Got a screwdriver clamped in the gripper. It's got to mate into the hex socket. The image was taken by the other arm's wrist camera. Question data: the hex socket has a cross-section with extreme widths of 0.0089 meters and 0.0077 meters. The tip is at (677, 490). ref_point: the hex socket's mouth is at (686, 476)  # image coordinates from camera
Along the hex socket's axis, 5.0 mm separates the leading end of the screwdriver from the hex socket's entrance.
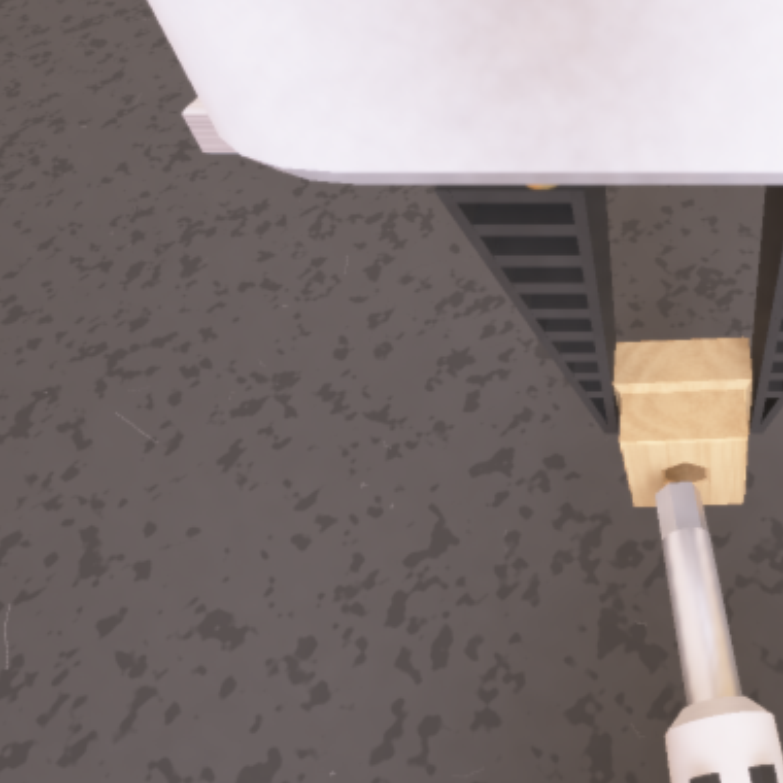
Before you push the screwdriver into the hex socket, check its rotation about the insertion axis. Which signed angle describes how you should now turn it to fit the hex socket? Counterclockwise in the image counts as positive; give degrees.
-19°
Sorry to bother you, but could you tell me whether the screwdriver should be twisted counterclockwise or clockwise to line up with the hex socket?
Clockwise
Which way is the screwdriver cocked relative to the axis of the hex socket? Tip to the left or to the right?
Left
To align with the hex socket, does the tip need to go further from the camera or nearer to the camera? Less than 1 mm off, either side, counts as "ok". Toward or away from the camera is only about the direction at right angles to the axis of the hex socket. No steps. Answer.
Further
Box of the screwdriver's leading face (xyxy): [658, 481, 695, 500]
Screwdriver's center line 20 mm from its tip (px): (695, 592)
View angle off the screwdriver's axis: 60°
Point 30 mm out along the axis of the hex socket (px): (689, 630)
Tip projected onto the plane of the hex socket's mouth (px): (677, 467)
